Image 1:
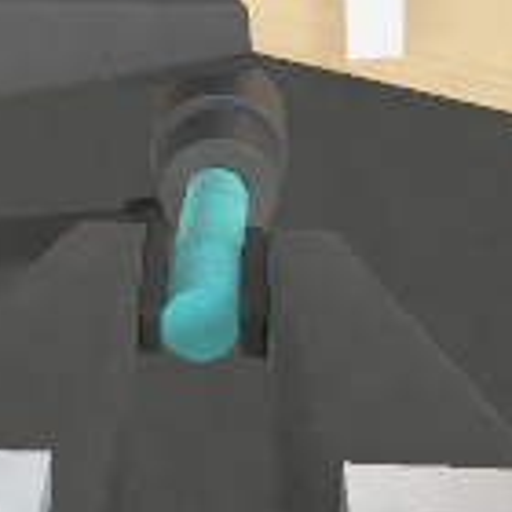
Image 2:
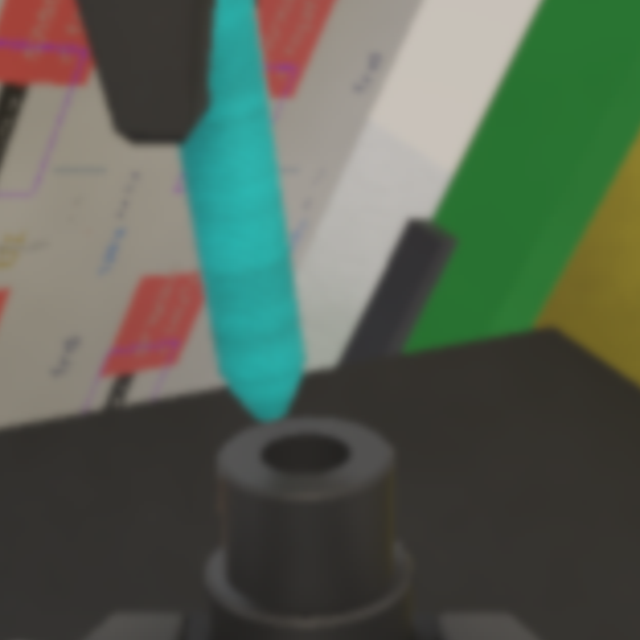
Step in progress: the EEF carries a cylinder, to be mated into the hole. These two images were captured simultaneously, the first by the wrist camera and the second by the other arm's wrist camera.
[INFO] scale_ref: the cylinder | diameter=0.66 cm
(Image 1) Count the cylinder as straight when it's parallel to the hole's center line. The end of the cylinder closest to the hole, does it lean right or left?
It leans right.

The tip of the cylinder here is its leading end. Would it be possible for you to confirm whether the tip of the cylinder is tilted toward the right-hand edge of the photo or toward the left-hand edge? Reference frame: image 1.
It is tilted toward the right-hand edge.

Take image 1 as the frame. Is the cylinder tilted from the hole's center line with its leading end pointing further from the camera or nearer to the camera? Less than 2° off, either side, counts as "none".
further

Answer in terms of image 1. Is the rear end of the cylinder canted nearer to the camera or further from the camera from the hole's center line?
nearer

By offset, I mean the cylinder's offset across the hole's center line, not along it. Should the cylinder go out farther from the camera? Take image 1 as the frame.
Yes

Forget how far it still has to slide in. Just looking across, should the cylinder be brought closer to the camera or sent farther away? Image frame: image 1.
farther away
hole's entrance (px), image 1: (218, 195)
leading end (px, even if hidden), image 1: (217, 186)
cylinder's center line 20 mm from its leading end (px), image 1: (209, 249)
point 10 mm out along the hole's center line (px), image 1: (217, 233)
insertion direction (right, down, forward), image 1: [0.00, -0.46, 0.89]
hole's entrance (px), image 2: (305, 453)
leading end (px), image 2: (270, 412)
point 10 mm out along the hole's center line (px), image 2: (302, 328)
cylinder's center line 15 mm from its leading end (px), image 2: (238, 218)
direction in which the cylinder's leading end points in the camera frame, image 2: [0.13, 0.83, 0.54]
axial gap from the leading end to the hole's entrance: 3.4 mm
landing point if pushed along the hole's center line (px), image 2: (271, 452)
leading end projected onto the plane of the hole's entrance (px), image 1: (218, 174)

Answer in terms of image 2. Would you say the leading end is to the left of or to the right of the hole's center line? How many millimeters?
left, 2.5 mm
